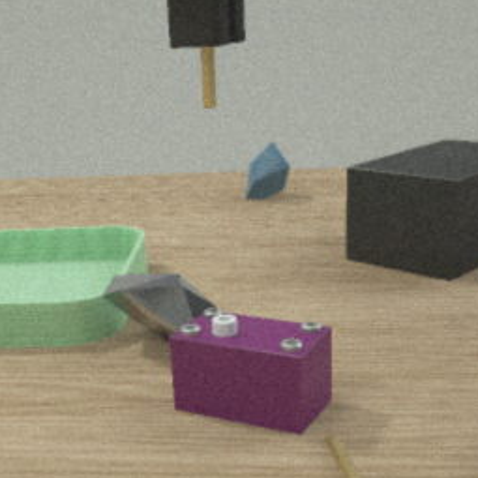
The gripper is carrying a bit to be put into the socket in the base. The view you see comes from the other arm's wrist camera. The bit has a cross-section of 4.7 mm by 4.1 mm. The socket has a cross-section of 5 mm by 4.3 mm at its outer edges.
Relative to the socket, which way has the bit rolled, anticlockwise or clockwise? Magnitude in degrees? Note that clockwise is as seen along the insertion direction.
Unclear from this view: probably between 6° clockwise and 53° anticlockwise. I'd look again from closer, or from another side.
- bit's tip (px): (209, 107)
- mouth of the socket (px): (224, 318)
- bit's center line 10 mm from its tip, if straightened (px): (208, 74)
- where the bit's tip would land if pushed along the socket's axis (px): (219, 314)
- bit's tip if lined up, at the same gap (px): (215, 108)
